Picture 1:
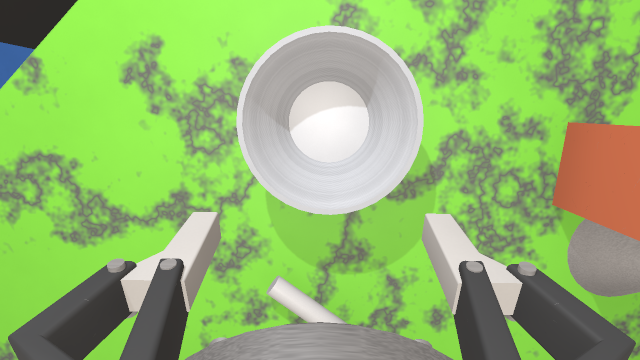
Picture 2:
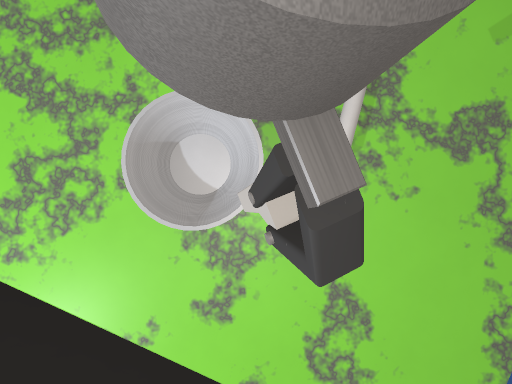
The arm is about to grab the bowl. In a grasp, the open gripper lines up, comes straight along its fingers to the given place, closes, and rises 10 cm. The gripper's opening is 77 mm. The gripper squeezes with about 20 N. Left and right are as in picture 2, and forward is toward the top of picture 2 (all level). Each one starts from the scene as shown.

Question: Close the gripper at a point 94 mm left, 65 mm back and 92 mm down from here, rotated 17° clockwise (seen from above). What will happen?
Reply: The fingers miss it, and close on air.

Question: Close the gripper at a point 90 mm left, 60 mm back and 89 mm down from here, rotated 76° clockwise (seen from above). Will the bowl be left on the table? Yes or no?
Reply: Yes

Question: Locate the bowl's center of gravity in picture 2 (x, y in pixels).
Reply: [197, 162]
